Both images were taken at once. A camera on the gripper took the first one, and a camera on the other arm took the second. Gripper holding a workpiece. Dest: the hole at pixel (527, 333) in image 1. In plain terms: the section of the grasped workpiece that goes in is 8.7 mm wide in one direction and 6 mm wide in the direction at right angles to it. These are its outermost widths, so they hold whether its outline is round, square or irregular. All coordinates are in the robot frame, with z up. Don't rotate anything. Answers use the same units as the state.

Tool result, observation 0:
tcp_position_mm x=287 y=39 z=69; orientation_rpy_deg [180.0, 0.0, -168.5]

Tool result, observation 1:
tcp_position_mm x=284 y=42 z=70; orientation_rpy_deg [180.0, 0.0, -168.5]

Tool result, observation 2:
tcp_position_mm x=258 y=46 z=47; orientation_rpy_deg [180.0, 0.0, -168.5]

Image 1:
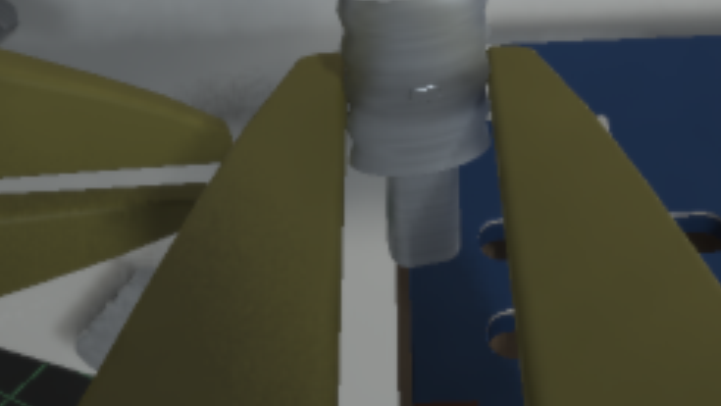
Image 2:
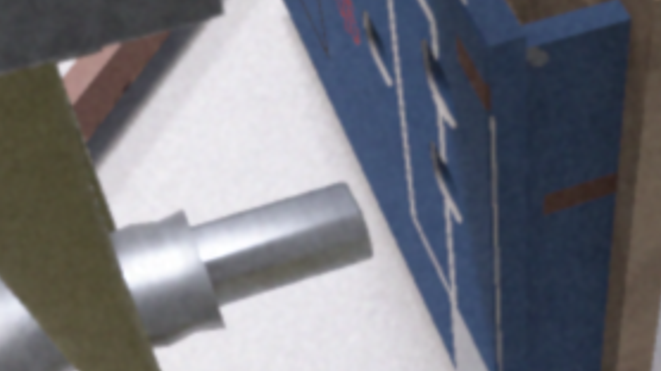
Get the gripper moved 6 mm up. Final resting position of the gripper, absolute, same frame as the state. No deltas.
x=258 y=46 z=53
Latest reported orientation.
[180.0, 0.0, -168.5]
